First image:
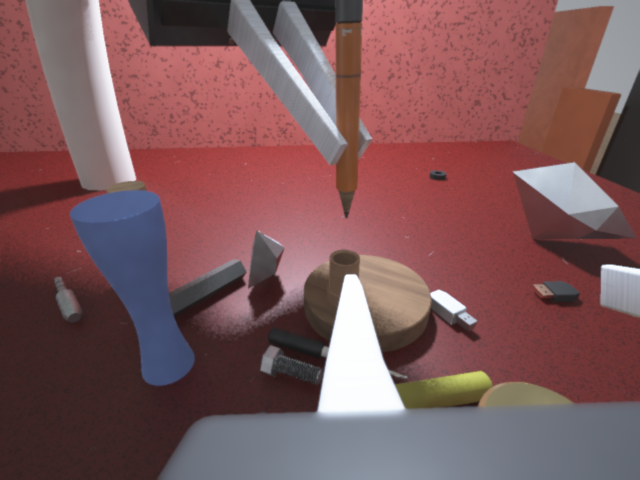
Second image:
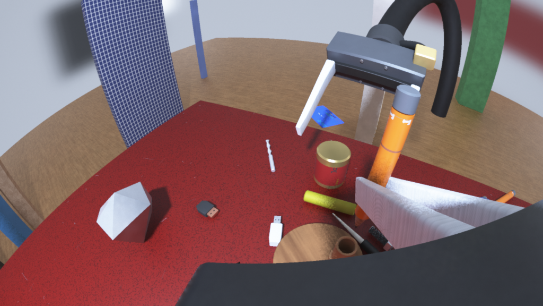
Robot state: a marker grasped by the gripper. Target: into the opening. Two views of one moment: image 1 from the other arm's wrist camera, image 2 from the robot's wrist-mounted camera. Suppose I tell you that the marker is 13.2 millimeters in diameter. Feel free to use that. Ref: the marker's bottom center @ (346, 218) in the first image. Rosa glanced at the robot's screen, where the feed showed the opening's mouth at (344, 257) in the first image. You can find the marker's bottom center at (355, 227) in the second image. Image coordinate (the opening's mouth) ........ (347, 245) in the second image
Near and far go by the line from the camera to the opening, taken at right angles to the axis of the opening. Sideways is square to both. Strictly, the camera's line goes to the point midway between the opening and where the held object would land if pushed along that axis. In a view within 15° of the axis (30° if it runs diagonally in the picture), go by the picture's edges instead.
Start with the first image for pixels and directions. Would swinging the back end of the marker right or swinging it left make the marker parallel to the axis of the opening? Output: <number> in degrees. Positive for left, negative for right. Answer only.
-2
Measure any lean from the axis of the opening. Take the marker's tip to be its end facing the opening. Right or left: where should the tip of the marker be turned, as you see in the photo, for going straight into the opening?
left
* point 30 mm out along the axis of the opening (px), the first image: (346, 218)
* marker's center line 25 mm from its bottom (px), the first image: (346, 181)
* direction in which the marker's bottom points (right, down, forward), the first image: [0.03, 0.86, 0.51]
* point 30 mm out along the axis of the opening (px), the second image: (355, 228)
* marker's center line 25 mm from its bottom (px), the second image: (364, 209)
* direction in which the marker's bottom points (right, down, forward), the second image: [0.00, 0.77, 0.64]
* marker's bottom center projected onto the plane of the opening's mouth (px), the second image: (347, 245)
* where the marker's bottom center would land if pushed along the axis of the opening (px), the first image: (344, 257)
